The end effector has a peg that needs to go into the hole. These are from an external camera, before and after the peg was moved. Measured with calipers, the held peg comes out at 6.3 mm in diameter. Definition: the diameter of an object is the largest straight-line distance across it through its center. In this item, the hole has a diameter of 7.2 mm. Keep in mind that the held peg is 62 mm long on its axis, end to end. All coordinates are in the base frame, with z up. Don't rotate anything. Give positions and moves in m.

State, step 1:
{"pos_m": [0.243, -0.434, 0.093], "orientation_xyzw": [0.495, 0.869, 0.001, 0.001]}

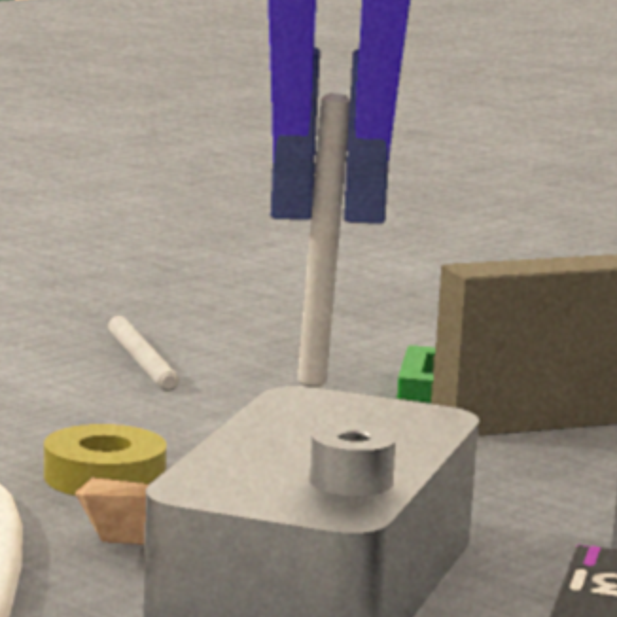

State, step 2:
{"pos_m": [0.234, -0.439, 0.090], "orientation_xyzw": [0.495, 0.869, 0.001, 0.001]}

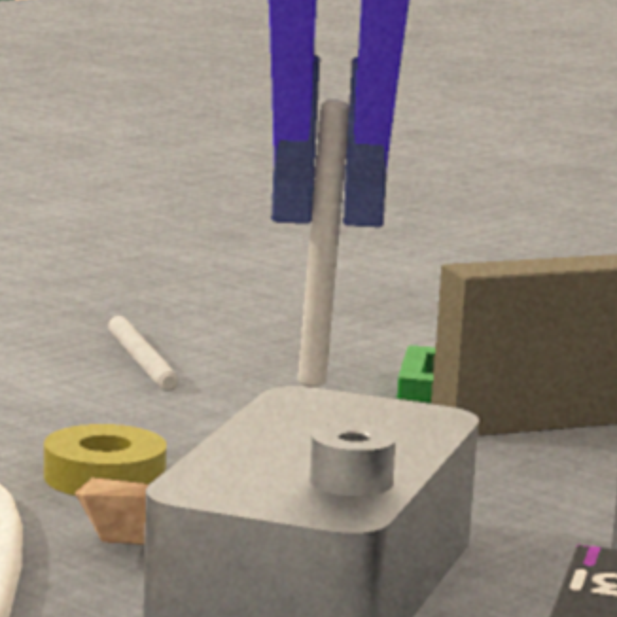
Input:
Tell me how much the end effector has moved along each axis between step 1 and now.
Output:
[-0.009, -0.005, -0.003]

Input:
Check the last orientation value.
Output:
[0.495, 0.869, 0.001, 0.001]
